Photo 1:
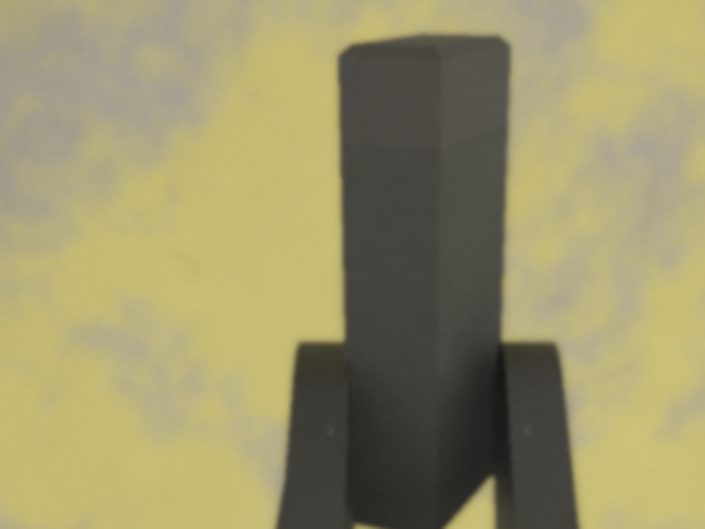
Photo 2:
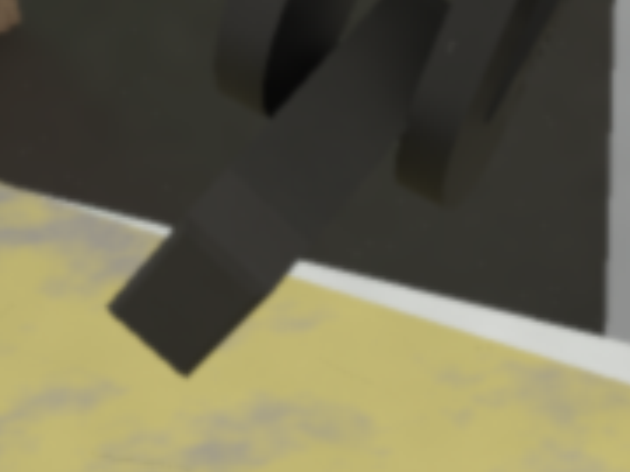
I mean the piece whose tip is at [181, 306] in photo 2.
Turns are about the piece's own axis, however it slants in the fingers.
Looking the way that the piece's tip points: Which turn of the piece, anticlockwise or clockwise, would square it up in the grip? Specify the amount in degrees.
24° clockwise
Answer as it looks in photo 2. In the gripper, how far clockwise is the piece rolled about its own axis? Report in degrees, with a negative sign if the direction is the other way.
24
